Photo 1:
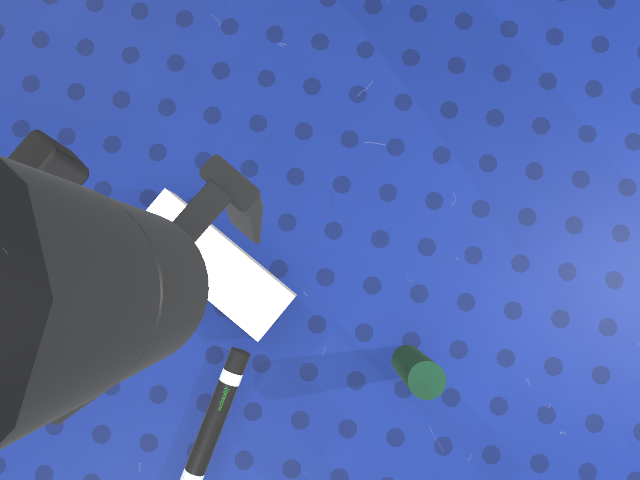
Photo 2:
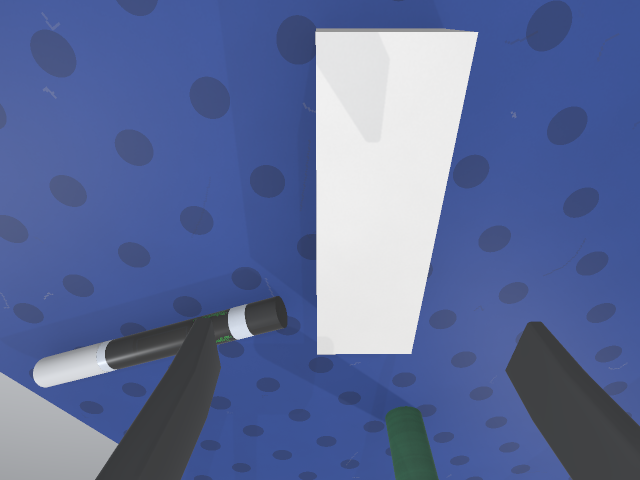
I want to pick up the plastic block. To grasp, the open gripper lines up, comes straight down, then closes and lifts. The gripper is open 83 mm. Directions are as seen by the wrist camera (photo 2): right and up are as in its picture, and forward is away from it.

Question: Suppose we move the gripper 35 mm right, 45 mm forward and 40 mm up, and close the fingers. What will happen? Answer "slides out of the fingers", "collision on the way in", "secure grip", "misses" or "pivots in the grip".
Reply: collision on the way in

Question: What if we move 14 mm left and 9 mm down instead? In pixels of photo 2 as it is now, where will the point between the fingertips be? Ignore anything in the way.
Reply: (315, 378)

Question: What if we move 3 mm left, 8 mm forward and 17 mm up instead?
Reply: (353, 282)
